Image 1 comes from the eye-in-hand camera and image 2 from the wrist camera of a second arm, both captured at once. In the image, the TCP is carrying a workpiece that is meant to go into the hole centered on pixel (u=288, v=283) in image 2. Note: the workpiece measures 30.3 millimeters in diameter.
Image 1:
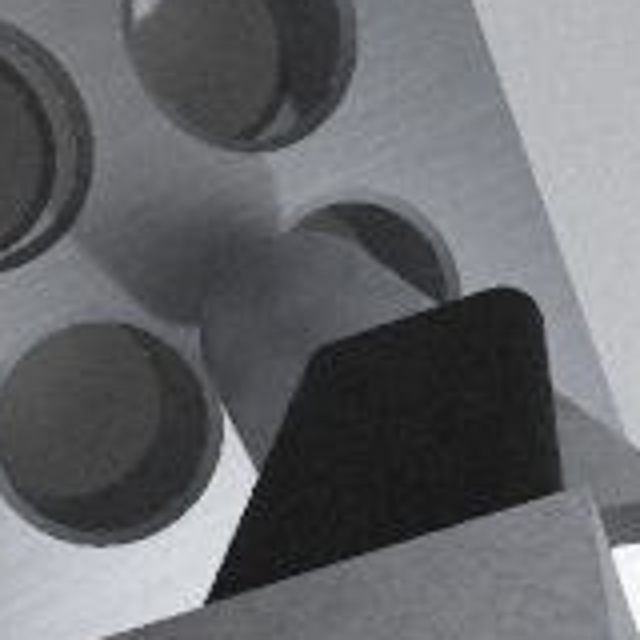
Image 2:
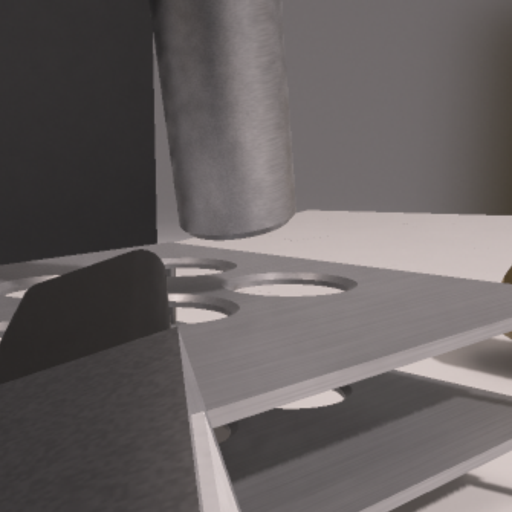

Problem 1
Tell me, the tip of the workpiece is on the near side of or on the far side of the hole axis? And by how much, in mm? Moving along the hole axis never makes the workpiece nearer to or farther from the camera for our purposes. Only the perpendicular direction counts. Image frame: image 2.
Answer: Near side, 9 mm
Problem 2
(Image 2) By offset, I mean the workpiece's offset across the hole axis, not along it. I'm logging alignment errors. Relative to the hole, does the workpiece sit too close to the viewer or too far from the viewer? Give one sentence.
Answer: It sits too close to the viewer.
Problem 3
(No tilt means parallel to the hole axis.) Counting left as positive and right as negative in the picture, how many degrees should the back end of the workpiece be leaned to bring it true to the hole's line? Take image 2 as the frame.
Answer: -6°
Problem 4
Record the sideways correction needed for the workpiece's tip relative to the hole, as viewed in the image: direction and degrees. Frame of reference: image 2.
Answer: Left, 6°
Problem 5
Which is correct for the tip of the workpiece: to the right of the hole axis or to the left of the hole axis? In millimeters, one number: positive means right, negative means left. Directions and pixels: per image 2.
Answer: -14
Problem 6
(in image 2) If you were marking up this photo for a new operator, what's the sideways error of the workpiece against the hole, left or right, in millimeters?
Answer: Left, 14 mm
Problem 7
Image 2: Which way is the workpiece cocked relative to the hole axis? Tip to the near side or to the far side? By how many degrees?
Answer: Far side, 10 degrees
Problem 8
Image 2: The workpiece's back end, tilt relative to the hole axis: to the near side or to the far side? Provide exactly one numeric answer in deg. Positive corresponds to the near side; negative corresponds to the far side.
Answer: 10
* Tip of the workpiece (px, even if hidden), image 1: x=301, y=331
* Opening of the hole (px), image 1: x=360, y=303
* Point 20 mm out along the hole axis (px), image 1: x=409, y=312
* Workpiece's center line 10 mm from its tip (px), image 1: x=313, y=346
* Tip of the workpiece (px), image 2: x=238, y=224
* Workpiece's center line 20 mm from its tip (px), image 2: x=230, y=145
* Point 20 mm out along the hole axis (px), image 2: x=291, y=208
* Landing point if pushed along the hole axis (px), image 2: x=237, y=289
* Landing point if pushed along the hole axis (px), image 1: x=265, y=323
